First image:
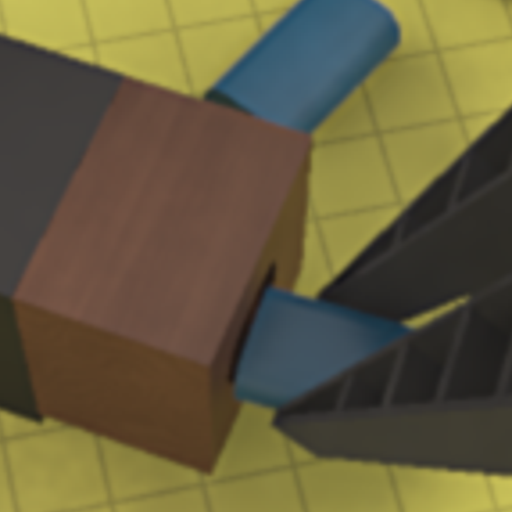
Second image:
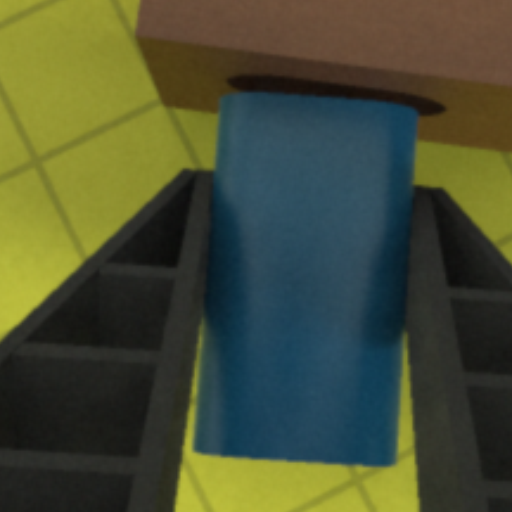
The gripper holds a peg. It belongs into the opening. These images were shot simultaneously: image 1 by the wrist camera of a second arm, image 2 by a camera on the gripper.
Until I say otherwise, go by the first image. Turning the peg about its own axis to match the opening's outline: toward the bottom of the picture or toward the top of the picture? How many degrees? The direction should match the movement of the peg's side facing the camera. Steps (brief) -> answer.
Across its tip, its midline runs from (234, 393) to (271, 293)
Matched to the opening, that would run from (234, 393) to (271, 293)
So it's rolled about 0°
So: 0°
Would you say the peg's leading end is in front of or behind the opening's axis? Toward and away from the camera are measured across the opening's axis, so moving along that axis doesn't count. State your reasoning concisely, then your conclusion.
The first image: tip at (253, 342), opening at (252, 323)
The second image: tip at (319, 107), opening at (336, 96)
Let g be the gap along the axis, d the offset away from the first image's camera, and s the offset downward in the first image
s ≈ 2.7 mm
In the first image it looks 1.0 mm out along the axis: 0.98 g + 0.19 d = 1.0
In the second image it looks -1.5 mm across the axis (right is positive): 0.5 d - 0.86 s = -1.5
Solving: g = 0.7 mm, d = 1.6 mm
So: behind
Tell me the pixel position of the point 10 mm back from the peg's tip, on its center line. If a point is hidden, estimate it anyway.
(314, 360)
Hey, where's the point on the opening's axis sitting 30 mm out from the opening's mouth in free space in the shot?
(436, 386)
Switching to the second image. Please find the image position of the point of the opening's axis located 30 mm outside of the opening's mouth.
(295, 417)
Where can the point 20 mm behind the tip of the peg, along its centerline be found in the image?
(304, 315)
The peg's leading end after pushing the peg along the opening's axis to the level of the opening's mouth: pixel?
(320, 100)
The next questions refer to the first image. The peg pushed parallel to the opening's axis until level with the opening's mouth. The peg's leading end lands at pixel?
(249, 341)
